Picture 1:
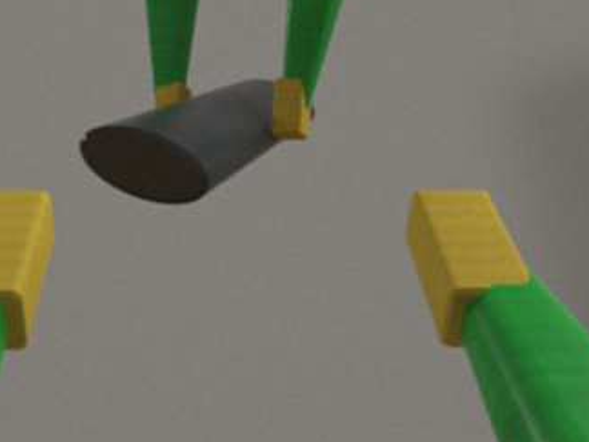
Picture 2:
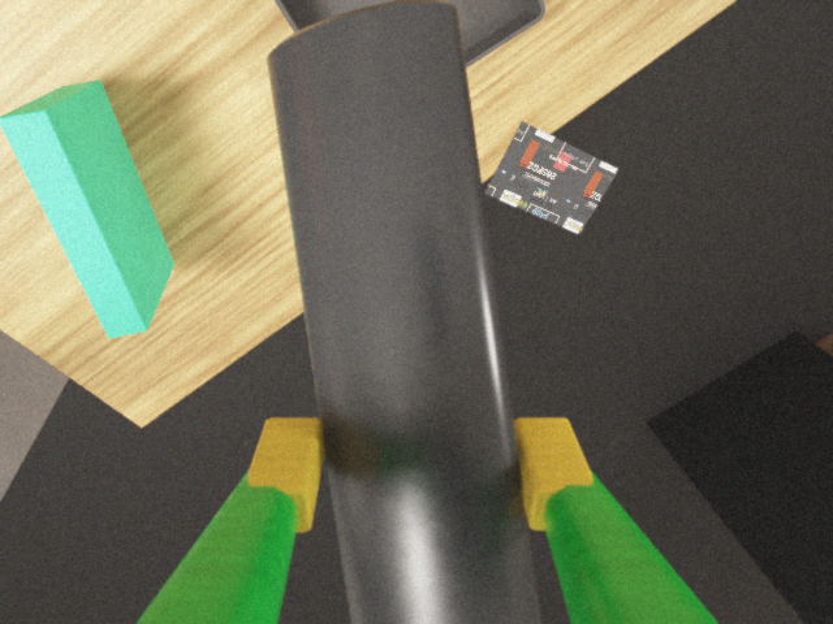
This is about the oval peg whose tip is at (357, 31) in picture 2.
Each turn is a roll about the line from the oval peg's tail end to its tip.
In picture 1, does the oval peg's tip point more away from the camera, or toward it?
Toward
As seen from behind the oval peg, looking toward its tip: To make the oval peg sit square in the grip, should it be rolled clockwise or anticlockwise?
Clockwise
